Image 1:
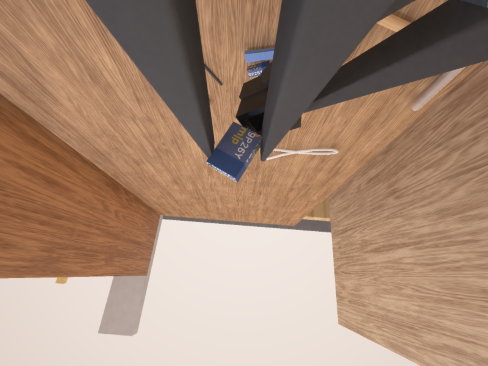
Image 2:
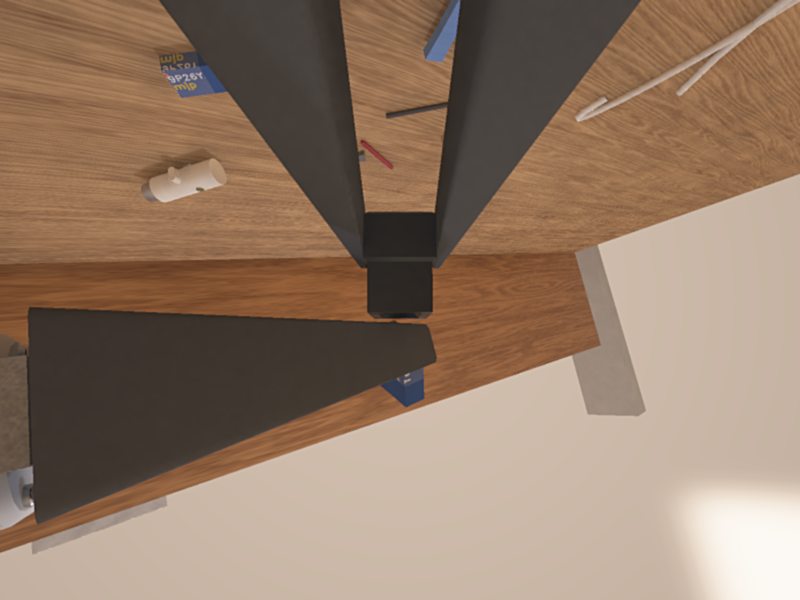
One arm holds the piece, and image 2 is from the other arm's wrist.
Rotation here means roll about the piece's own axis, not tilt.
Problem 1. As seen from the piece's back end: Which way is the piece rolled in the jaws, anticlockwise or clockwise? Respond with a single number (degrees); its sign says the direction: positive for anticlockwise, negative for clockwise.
+9
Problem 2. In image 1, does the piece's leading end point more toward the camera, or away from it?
away
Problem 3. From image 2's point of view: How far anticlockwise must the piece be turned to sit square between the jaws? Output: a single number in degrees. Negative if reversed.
+9
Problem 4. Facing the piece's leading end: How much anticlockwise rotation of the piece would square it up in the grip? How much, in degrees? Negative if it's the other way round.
+9
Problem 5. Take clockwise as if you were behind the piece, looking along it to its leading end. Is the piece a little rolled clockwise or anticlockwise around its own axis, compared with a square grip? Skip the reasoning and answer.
anticlockwise
